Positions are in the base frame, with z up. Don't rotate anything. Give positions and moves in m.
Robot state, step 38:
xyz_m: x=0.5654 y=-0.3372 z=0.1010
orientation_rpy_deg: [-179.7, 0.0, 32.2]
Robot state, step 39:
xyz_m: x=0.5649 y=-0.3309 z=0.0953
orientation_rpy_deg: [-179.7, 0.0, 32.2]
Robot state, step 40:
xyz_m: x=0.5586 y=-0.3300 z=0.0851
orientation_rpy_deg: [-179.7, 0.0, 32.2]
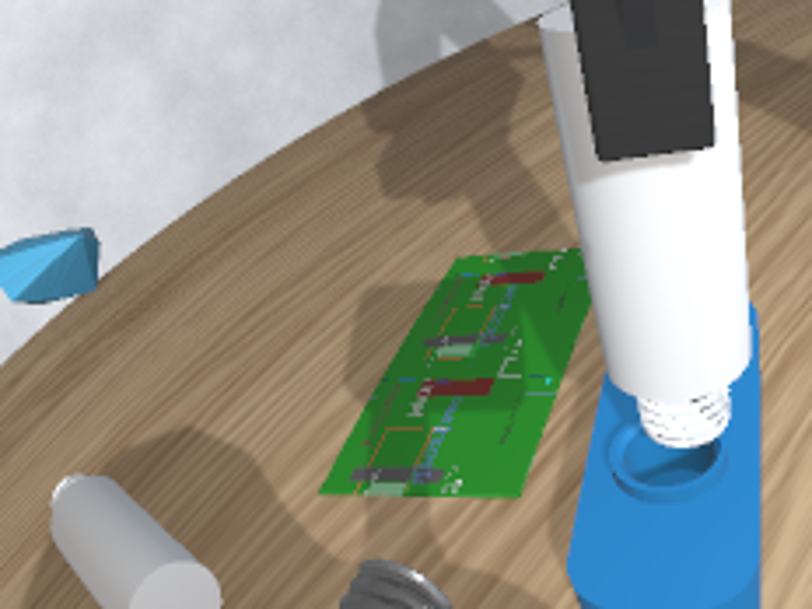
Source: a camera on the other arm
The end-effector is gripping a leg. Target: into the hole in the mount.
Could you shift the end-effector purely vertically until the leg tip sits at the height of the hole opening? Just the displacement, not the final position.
x=0.0000 y=0.0000 z=-0.0070

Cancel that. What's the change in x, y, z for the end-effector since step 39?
x=-0.0063 y=0.0009 z=-0.0102
